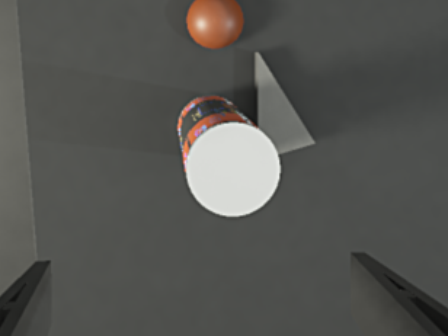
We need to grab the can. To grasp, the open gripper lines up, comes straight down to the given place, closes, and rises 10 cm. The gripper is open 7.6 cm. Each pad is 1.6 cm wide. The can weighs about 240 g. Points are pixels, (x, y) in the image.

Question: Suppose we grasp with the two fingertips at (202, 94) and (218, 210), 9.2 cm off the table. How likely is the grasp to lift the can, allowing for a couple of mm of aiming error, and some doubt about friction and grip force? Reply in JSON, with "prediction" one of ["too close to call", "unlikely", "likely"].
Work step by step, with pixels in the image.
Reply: Way in: clear.
The fingers overlap it by 4.2 cm from their tips.
Width at the pads: 5.2 cm
Once gripped, the pads press on it head-on.
Weight: about 240 g
Center of mass: (219, 144), 0.9 cm horizontally from the middle of where it's gripped
The pads can hold that.
Answer: {"prediction": "likely"}
